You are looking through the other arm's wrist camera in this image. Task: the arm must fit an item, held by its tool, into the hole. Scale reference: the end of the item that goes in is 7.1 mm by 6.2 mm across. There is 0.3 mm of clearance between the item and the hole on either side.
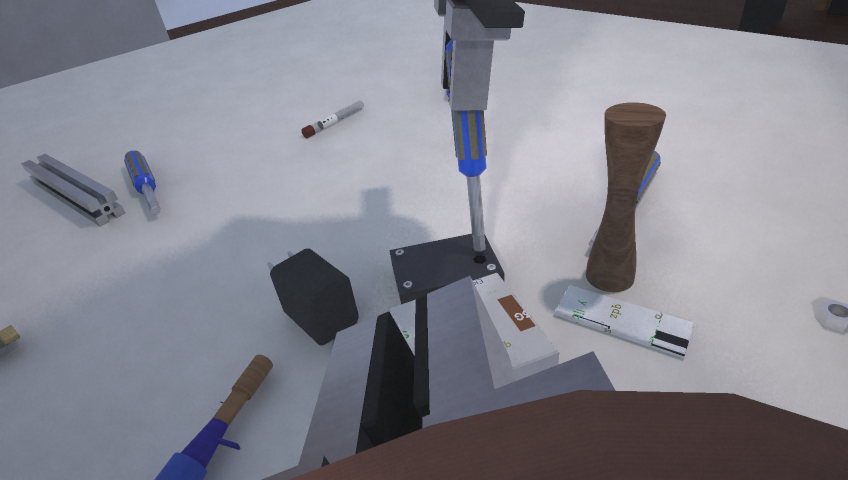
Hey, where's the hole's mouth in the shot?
(479, 259)
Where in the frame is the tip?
(479, 249)
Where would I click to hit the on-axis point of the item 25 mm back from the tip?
(476, 207)
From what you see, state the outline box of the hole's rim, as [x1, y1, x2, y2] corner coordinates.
[473, 255, 486, 263]
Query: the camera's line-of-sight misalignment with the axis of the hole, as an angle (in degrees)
50
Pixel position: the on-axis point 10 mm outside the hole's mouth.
(479, 245)
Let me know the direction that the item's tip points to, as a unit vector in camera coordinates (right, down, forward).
[0.13, 0.91, 0.39]
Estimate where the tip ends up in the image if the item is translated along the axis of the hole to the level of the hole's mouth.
(479, 252)
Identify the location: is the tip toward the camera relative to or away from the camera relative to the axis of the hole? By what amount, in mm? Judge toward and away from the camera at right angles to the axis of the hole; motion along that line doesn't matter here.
5.8 mm away
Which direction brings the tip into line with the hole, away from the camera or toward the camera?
toward
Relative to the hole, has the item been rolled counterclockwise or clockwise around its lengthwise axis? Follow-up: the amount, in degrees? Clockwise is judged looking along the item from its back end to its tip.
Hard to tell from this view: probably between 15 degrees clockwise and 14 degrees counterclockwise. I'd look again from closer, or from another side.
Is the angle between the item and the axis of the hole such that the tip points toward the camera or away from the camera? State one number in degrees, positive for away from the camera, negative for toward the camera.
-14
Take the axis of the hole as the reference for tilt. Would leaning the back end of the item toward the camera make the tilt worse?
No
